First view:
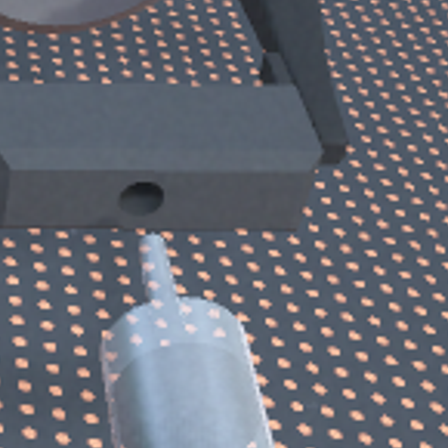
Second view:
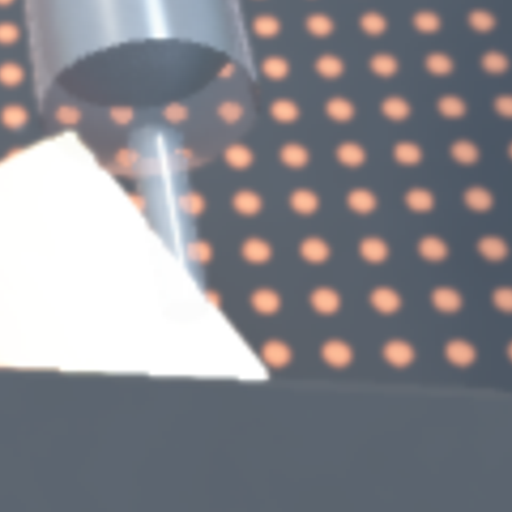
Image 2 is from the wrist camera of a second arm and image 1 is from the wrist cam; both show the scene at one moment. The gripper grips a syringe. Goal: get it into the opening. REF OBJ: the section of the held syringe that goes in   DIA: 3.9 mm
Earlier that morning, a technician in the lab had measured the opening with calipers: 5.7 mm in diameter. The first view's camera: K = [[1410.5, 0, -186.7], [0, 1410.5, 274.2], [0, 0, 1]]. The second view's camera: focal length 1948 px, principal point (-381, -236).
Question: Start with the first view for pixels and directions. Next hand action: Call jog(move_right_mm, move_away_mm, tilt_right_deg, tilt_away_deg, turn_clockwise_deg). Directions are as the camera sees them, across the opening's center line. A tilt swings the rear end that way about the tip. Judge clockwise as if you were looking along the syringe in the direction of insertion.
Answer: jog(0.2, -0.5, 2, 0, 0)
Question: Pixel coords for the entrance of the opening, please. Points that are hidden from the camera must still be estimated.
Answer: (141, 199)
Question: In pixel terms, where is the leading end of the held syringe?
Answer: (151, 243)
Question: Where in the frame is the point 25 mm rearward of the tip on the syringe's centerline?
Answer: (182, 396)
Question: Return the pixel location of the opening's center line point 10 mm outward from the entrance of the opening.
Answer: (155, 251)
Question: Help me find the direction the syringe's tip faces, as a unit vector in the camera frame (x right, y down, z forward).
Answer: [0.04, -0.69, 0.73]
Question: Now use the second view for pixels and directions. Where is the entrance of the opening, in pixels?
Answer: (209, 413)
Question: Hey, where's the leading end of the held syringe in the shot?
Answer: (185, 312)
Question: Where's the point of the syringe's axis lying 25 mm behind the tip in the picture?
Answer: (135, 36)
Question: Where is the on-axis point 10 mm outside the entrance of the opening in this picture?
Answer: (181, 281)
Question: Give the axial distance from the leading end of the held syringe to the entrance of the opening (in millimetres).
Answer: 7.9 mm
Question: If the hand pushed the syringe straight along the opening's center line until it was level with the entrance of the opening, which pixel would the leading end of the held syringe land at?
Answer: (207, 417)
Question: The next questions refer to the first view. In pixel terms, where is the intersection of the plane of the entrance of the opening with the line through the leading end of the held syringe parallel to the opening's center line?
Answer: (140, 202)
